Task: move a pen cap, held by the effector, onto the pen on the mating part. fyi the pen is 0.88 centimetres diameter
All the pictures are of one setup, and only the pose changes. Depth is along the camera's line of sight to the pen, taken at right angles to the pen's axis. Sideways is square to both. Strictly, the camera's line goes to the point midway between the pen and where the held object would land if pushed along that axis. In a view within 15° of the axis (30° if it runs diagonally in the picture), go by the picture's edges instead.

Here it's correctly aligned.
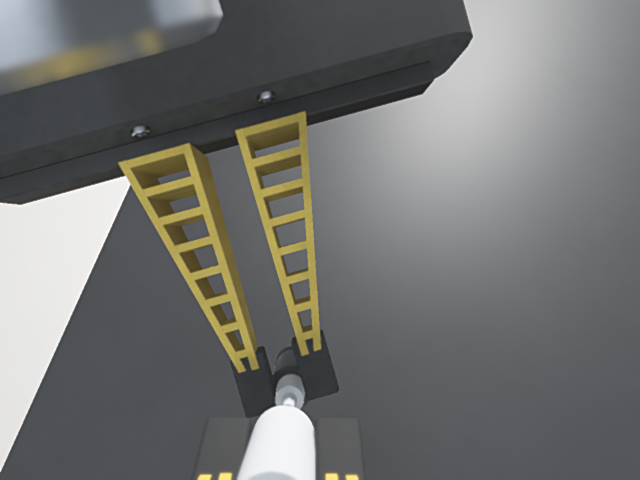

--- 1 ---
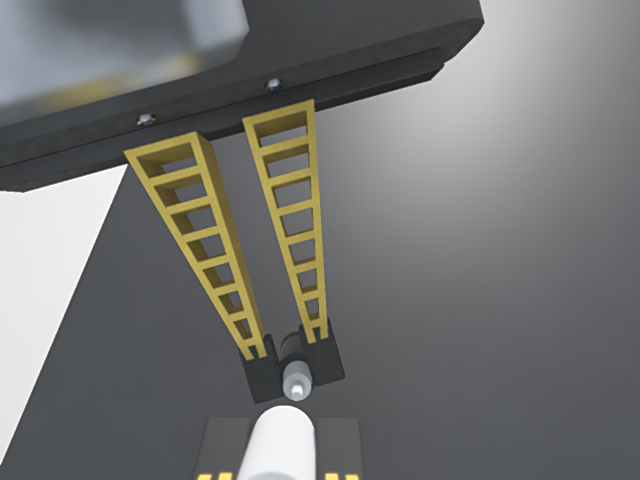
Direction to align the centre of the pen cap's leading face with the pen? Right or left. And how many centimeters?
Right, 0.23 cm
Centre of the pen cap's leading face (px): (283, 436)

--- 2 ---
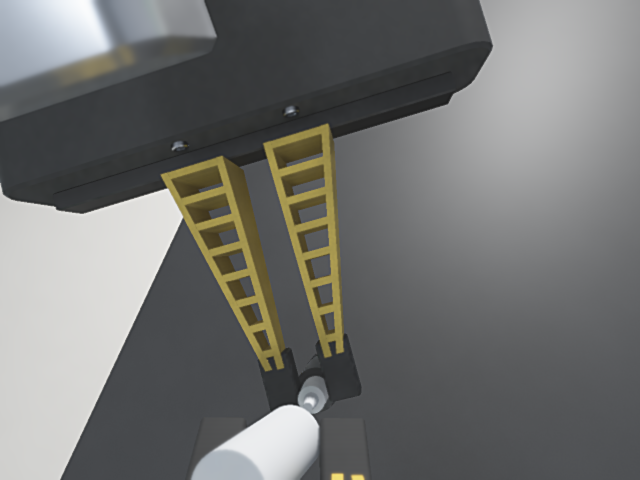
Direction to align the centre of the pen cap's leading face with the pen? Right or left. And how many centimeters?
Right, 0.01 cm
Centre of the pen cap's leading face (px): (292, 437)

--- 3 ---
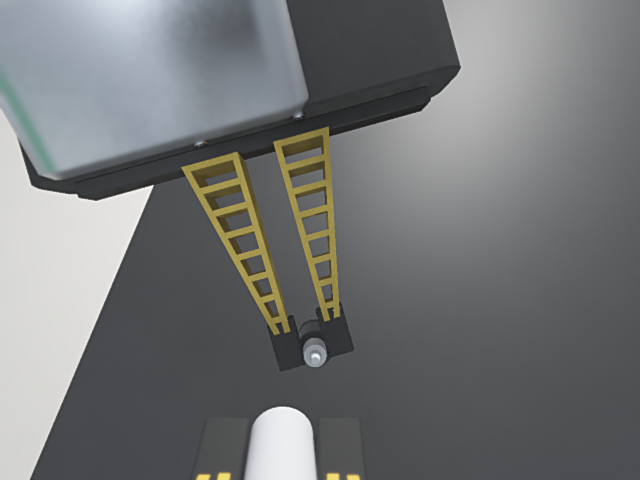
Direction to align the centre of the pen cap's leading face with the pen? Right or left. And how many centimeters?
Right, 0.79 cm
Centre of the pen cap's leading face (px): (281, 434)

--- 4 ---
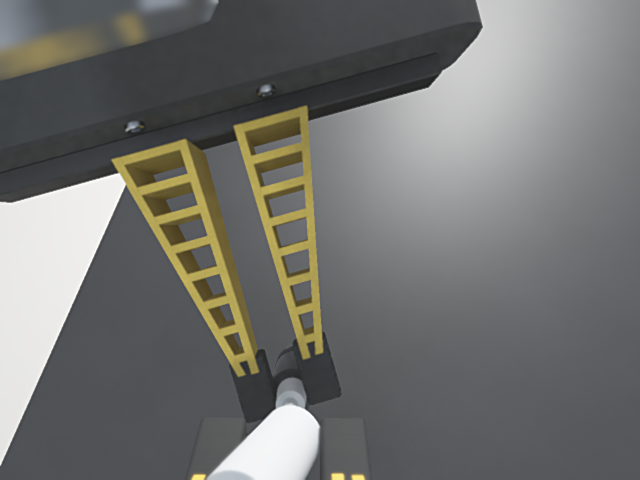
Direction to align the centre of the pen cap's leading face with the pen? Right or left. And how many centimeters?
Left, 0.14 cm
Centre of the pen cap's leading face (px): (292, 436)

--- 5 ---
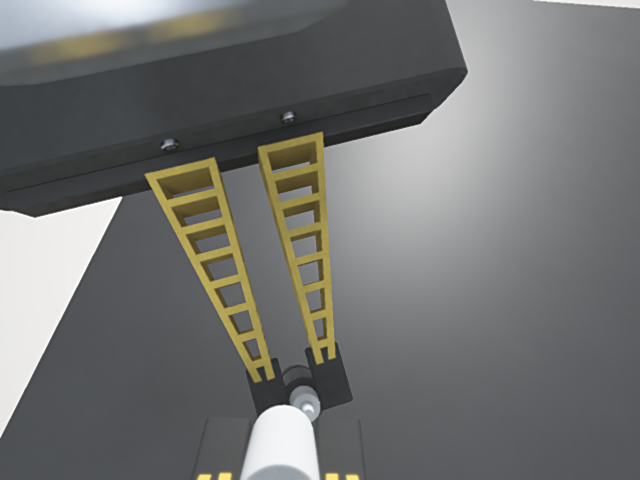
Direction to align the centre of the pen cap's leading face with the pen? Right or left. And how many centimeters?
Right, 0.72 cm
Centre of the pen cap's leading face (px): (282, 436)

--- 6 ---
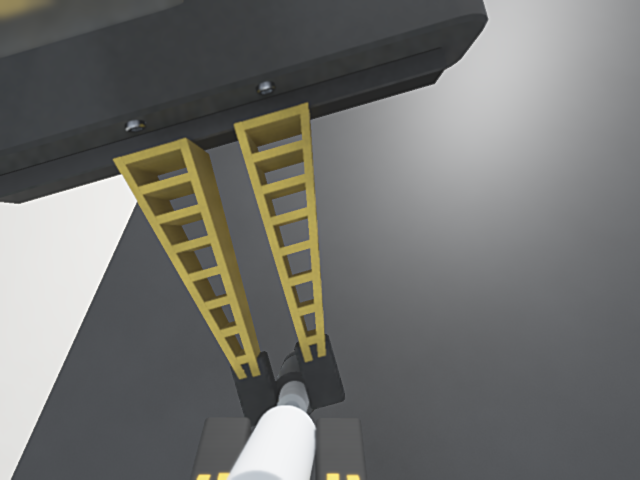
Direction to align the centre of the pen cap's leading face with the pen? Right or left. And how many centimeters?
Left, 0.04 cm
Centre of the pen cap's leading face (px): (286, 436)

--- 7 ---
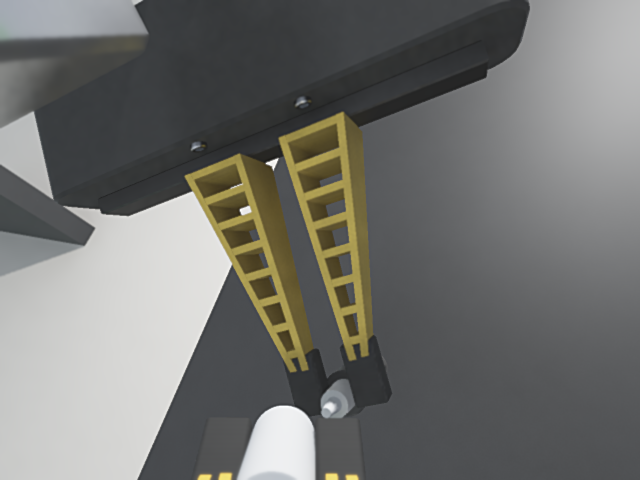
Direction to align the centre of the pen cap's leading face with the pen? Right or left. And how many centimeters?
Right, 0.38 cm
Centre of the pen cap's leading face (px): (283, 436)
